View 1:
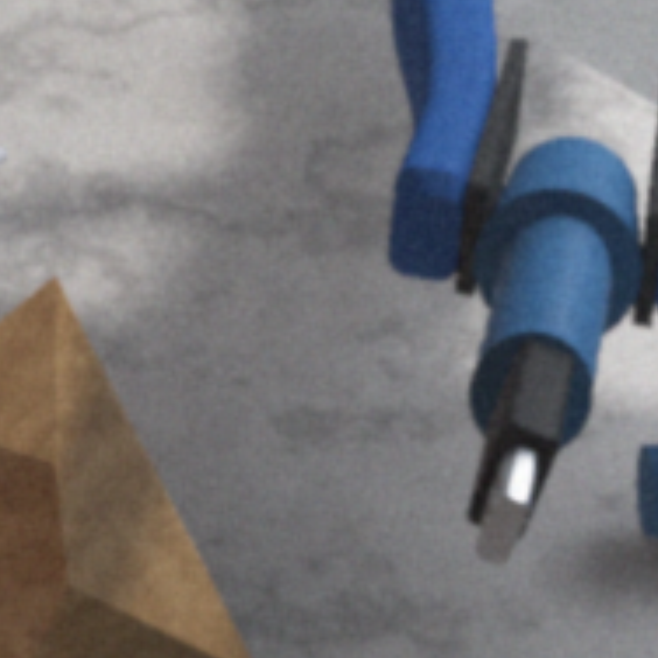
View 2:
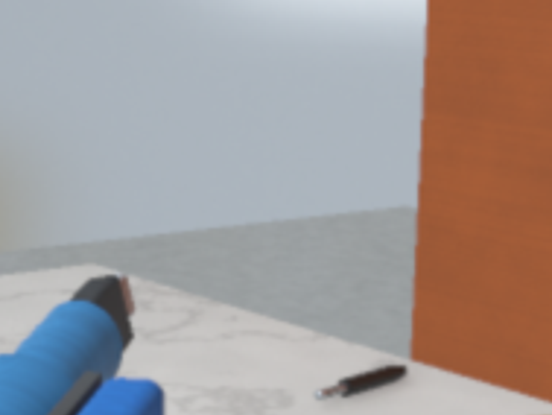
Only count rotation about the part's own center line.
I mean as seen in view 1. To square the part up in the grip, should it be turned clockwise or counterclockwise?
Counterclockwise
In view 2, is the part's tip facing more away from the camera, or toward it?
Away
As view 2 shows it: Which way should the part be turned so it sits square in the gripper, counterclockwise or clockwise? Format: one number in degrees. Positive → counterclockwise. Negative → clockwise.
-13
